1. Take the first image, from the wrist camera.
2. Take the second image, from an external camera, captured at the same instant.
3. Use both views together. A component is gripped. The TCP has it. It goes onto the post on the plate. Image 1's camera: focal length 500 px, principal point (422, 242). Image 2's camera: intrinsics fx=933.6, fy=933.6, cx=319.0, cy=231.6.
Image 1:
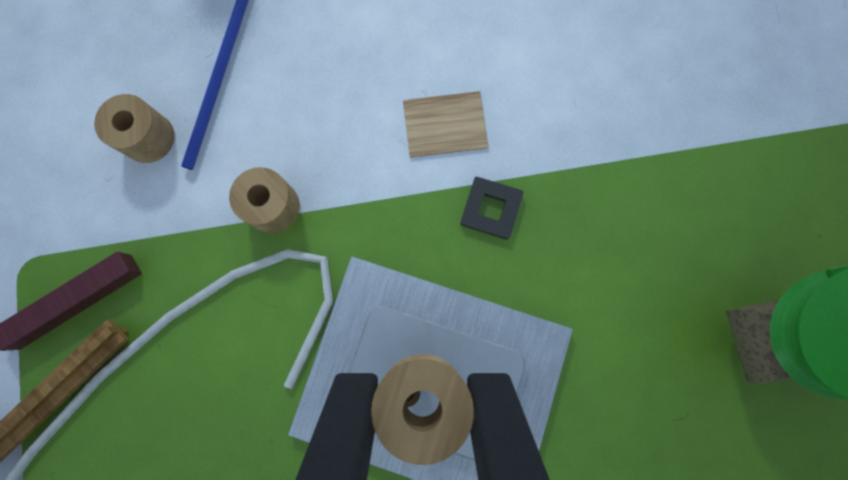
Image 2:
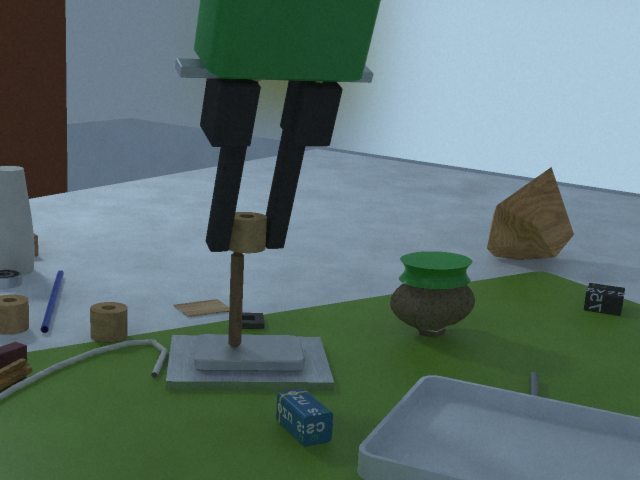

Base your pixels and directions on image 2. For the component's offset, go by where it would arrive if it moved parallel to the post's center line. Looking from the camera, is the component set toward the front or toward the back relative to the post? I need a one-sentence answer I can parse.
It is set toward the back.

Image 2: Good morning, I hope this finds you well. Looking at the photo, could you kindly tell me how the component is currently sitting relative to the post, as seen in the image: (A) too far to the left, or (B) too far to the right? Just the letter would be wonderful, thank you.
B

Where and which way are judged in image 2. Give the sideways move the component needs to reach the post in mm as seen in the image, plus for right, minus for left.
-4 mm

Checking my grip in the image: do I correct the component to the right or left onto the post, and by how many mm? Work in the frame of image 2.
Left, 4 mm
